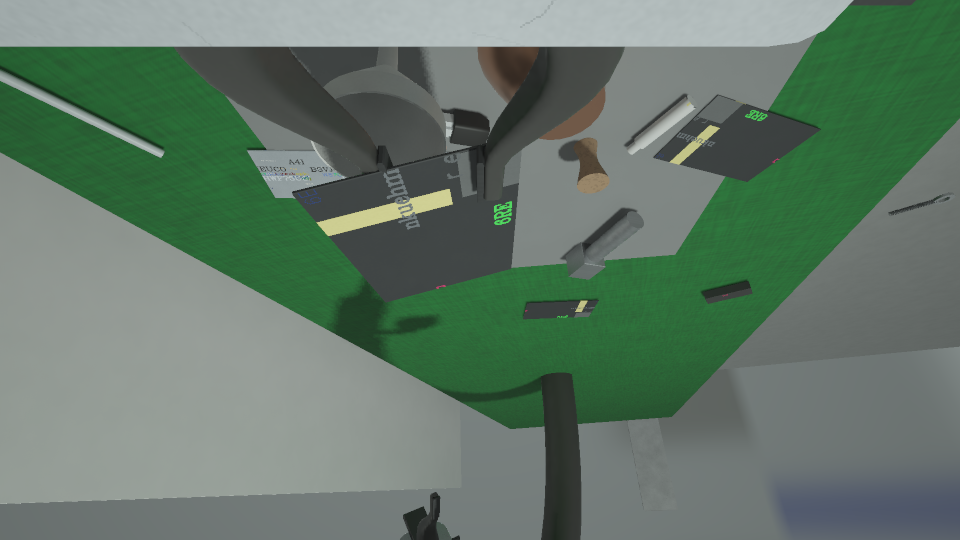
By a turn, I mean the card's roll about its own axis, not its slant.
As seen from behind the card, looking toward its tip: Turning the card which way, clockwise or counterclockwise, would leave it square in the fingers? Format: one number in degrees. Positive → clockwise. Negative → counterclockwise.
15.2
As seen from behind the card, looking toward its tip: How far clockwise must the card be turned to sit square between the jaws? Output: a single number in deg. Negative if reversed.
15.2
